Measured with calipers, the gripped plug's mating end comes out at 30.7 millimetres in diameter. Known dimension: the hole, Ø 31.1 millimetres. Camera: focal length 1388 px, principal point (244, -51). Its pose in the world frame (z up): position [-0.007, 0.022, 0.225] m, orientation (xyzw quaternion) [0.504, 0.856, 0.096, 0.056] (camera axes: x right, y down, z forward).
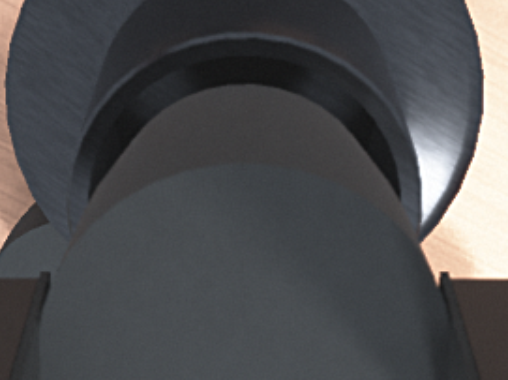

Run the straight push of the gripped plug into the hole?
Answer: Yes. It's lined up and straight, so push it straight in.

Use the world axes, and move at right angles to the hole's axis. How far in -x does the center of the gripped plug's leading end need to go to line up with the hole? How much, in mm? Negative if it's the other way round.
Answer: 0.0

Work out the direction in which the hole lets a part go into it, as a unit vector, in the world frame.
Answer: [0.00, 0.00, -1.00]

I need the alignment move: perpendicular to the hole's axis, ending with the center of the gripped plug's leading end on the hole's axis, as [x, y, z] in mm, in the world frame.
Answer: [0.0, 0.0, 0.0]
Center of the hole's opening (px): (244, 205)
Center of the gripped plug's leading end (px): (244, 211)
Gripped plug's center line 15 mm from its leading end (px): (244, 280)
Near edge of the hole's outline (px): (244, 55)
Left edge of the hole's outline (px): (88, 205)
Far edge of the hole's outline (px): (244, 347)
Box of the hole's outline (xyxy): [88, 56, 401, 347]
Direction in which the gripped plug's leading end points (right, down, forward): [0.00, -0.22, 0.97]
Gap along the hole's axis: 1.5 mm
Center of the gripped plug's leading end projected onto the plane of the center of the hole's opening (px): (244, 205)
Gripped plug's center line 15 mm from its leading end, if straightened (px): (244, 280)
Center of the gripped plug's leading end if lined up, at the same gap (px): (244, 211)
